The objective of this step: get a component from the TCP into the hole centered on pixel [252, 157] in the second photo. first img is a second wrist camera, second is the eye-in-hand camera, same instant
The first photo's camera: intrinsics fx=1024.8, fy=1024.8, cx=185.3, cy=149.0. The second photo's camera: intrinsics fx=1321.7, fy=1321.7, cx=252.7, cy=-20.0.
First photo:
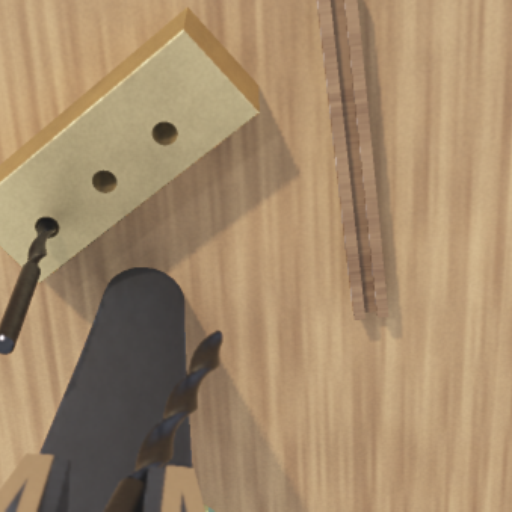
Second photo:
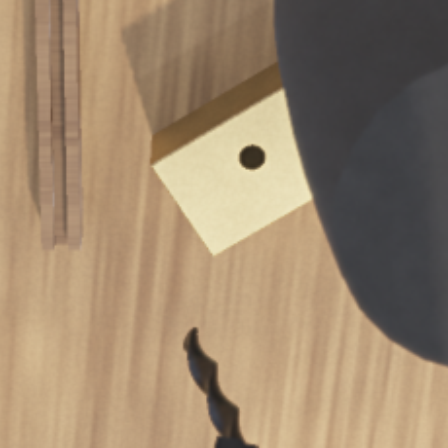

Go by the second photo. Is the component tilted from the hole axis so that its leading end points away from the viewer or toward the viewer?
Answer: Toward

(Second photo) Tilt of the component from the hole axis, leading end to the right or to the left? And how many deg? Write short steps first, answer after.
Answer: Leading end at (190, 338)
20 mm back along its center line: (232, 431)
If it were straight, that would be at (191, 424)
The difference has a component of 40.4 px to the right
At about 8.19 px/mm, that's 40.4 / 8.19 = 4.9 mm
Its tail end leans asin(4.9 / 20) = 14° that way, so its leading end points to the left
So: Left, 14°

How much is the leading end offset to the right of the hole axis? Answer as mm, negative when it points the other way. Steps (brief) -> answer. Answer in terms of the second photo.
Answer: Leading end at (190, 338), hole at (252, 157)
Gap along the axis ≈ 68.6 mm
Pushed straight in, it lands at (188, 145)
Its miss has a component of 63.2 px to the left
Scale that way ≈ 5.36 px/mm
Offset = 63.2 / 5.36 = 11.8 mm
So: -11.8

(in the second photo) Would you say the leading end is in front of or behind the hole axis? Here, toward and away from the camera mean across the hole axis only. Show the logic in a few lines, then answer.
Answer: The second photo: leading end at (190, 338), hole at (252, 157)
The first photo: leading end at (216, 341), hole at (164, 133)
Let g be the gap along the axis, d the offset away from the second photo's camera, and s the offset to the right in the second photo
s ≈ -11.8 mm
In the second photo it looks 23.2 mm out along the axis: 0.39 g + 0.92 d + 0.06 s = 23.2
In the first photo it looks 26.7 mm out along the axis: 0.41 g - 0.83 d + 0.37 s = 26.7
Solving: g = 69.1 mm, d = -3.3 mm
So: In front
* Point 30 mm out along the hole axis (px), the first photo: (151, 204)
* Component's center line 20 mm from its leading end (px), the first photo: (167, 430)
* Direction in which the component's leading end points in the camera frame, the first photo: [0.32, -0.37, 0.87]
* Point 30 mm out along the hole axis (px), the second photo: (261, 228)
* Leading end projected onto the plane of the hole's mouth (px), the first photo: (226, 137)
